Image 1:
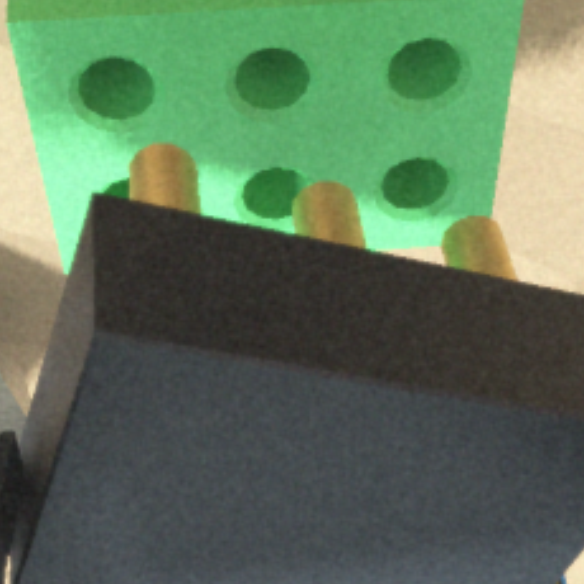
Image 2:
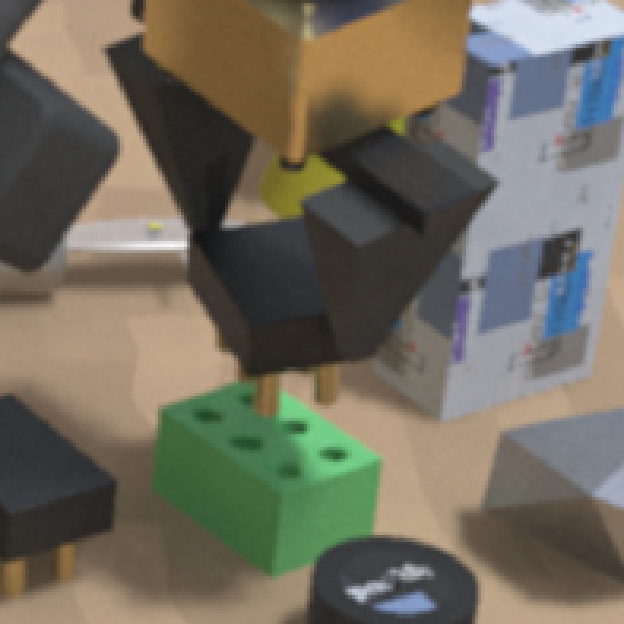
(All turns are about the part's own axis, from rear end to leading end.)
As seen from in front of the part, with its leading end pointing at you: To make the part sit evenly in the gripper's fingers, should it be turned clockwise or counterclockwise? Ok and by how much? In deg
clockwise, 21°
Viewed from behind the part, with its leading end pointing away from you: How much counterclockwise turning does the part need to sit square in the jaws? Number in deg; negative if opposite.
21
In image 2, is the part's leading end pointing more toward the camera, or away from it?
away
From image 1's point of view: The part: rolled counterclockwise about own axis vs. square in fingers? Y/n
no
